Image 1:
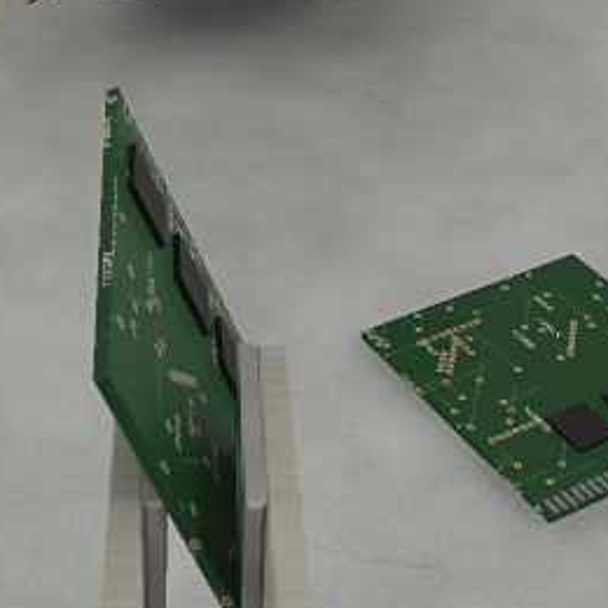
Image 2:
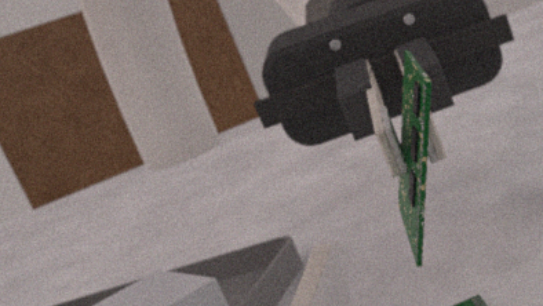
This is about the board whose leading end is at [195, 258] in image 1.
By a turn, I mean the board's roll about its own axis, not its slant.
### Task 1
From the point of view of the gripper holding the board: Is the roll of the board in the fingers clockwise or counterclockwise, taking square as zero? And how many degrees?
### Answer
Counterclockwise, 22.4°
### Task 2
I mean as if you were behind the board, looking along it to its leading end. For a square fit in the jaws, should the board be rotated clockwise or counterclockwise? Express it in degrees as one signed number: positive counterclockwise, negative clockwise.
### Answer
-22.4
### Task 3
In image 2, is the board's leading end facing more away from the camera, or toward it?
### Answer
Toward
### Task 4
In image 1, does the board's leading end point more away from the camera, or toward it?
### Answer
Away
